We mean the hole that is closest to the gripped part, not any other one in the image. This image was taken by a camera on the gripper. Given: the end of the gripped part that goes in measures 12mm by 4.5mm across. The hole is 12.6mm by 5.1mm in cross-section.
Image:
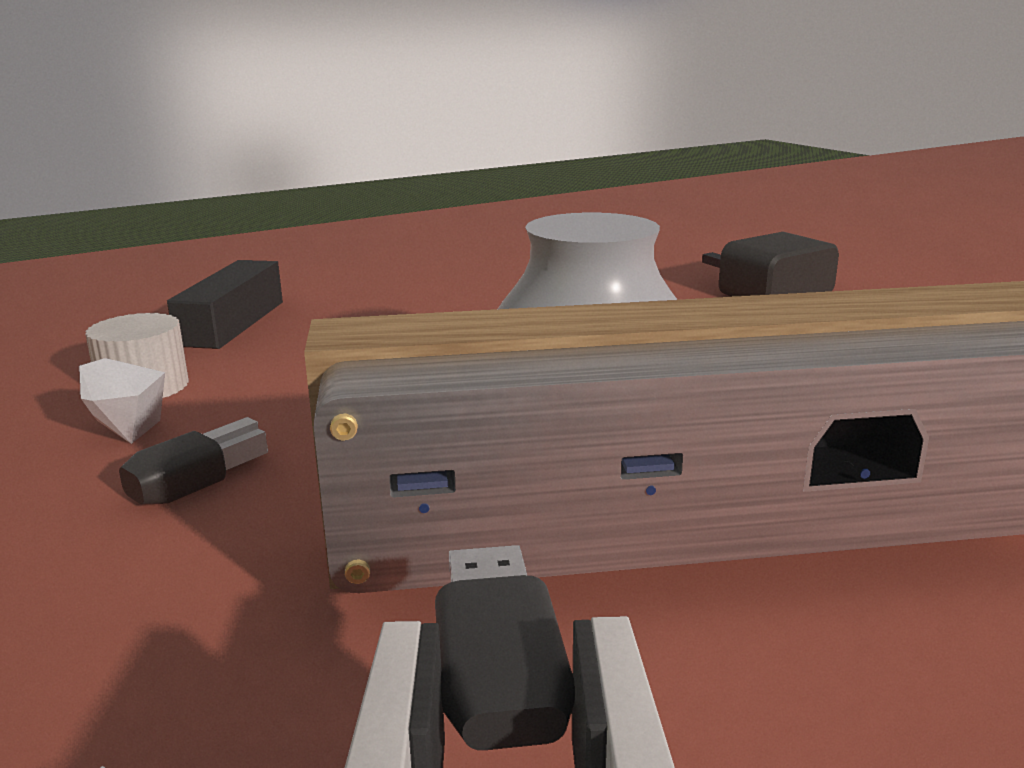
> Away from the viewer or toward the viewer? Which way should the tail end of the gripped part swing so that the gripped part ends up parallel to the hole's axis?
Away

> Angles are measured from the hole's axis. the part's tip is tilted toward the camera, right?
no

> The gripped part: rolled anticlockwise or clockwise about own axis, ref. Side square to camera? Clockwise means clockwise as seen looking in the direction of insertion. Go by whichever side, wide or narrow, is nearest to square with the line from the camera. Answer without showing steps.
Clockwise

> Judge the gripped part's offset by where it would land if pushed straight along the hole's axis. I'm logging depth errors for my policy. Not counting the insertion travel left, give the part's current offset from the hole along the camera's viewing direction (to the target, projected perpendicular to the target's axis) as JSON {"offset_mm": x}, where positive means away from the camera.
{"offset_mm": 2.3}

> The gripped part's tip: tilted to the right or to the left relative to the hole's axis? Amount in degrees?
Right, 0.4°

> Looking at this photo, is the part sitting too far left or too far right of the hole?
It's sitting too far right.

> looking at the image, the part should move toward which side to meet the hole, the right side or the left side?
the left side

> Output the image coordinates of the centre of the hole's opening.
(422, 483)

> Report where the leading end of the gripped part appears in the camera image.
(484, 558)

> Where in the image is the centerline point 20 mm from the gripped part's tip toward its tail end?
(496, 626)

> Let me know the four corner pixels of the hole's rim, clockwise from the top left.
(389, 474), (454, 469), (455, 492), (390, 497)

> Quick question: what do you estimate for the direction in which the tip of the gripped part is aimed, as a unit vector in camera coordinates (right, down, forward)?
[-0.12, -0.32, 0.94]

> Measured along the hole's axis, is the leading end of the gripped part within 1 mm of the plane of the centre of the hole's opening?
No

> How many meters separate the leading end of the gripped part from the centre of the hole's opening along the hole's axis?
0.0252 m

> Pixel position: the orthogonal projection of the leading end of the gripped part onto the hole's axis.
(429, 555)

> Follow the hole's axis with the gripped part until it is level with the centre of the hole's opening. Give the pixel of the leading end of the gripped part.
(471, 486)
